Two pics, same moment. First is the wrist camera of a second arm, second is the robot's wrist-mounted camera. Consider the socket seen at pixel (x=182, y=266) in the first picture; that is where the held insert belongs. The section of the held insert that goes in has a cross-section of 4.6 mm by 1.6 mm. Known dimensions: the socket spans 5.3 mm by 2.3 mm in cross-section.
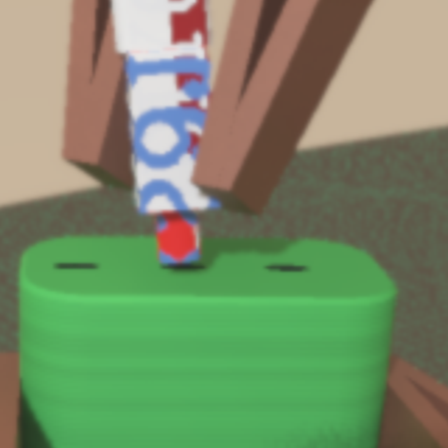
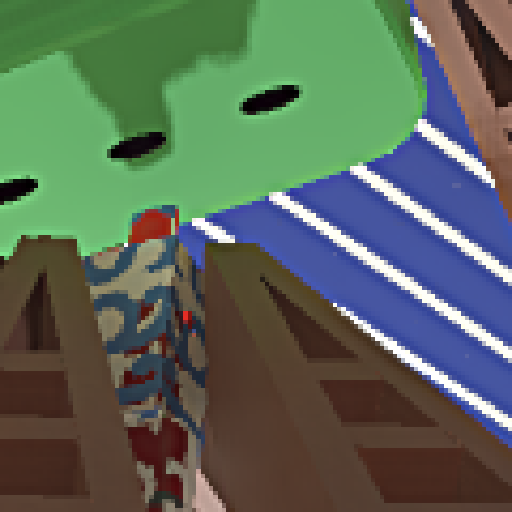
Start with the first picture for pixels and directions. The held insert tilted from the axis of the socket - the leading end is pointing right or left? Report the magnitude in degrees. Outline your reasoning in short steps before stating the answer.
Leading end at (179, 260)
20 mm back along its center line: (166, 80)
If it were straight, that would be at (185, 80)
The difference has a component of 19.0 px left
At about 9.49 px/mm, that's 19.0 / 9.49 = 2.0 mm
Its tail end leans asin(2.0 / 20) = 6° that way, so its leading end points right
Answer: Right, 6 degrees
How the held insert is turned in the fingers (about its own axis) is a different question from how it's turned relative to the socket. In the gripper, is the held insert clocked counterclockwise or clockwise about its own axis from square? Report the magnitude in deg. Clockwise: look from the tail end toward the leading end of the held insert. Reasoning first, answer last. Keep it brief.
Across its leading end, its midline runs from (159, 262) to (200, 258)
Square in the fingers, that would run from (161, 258) to (198, 261)
So it's rolled about 32° counterclockwise
Answer: Counterclockwise, 32 degrees
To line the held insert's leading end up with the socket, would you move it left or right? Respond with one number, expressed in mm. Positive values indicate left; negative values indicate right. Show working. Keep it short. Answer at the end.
Leading end at (179, 260), socket at (182, 266)
Gap along the axis ≈ 2.5 mm
Pushed straight in, it lands at (178, 282)
Its miss has a component of 3.1 px left
Scale that way ≈ 8.82 px/mm
Offset = 3.1 / 8.82 = 0.4 mm
Answer: -0.4
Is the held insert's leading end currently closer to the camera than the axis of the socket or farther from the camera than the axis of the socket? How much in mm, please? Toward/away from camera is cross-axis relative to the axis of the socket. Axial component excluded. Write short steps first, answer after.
The first picture: leading end at (179, 260), socket at (182, 266)
The second picture: leading end at (155, 213), socket at (137, 146)
Let g be the gap along the axis, d the offset away from the first picture's camera, and s the offset to the right in the first picture
s ≈ -0.4 mm
In the first picture it looks 0.7 mm out along the axis: 0.95 g + 0.3 d = 0.7
In the second picture it looks 5.8 mm out along the axis: 0.7 g - 0.68 d - 0.21 s = 5.8
Solving: g = 2.6 mm, d = -5.8 mm
Answer: Closer, 5.8 mm
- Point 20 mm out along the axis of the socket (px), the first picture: (188, 95)
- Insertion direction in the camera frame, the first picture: [0.00, 0.91, 0.41]
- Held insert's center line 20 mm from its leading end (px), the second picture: (136, 404)
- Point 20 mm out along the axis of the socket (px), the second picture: (141, 329)
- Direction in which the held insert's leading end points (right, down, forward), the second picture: [0.16, -0.79, 0.59]
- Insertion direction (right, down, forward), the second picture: [0.07, -0.77, 0.63]
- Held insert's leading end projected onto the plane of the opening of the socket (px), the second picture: (154, 192)
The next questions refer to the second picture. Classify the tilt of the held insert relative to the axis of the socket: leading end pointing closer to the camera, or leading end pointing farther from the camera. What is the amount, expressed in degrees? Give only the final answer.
Closer, 2 degrees
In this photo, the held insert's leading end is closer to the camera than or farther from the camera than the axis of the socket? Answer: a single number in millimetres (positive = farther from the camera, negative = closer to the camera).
5.6
